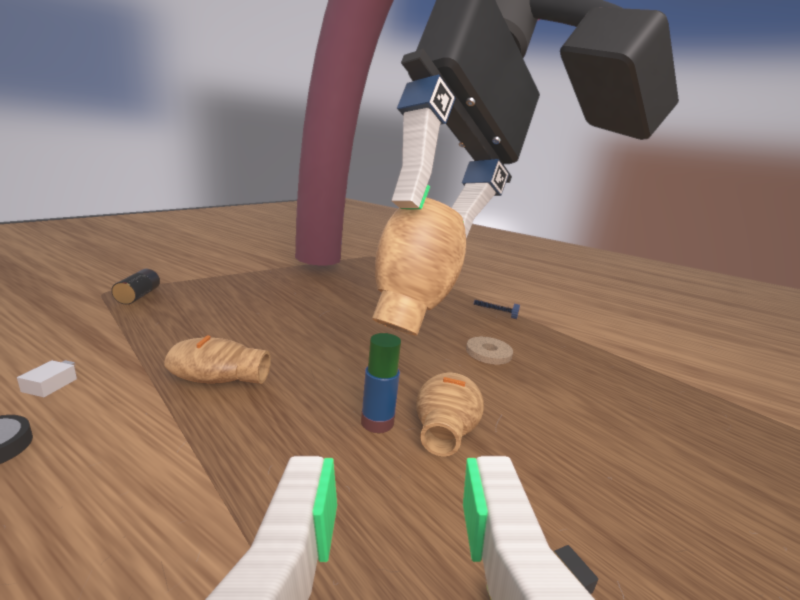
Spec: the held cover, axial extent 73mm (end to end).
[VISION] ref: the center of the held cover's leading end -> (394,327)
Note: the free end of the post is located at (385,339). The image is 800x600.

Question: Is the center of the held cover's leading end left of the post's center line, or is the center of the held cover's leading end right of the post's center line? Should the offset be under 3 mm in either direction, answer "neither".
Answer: Right
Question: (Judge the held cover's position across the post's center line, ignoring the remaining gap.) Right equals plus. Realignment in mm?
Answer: -5 mm
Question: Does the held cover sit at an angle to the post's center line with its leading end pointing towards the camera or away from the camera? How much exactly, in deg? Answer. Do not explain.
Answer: Towards, 30°
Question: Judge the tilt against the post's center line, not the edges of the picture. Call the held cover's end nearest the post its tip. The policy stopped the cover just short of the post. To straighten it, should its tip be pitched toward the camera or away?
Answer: Its tip should be pitched away from the camera.
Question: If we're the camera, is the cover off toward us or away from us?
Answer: toward us
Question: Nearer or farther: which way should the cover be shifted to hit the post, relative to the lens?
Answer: Farther
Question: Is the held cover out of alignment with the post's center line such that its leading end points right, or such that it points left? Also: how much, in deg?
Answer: Left, 14°
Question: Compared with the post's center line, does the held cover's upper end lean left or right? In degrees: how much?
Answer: Right, 14°
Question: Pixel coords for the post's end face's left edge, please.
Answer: (370,338)
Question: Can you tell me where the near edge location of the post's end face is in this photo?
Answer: (384,346)
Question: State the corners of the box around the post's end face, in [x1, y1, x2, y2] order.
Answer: [370, 332, 401, 347]
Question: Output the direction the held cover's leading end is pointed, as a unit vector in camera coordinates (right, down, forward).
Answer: [-0.34, 0.93, -0.16]
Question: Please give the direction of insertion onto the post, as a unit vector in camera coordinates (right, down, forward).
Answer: [-0.10, 0.93, 0.36]
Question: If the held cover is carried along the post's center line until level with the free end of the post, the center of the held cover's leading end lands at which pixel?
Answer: (389,375)
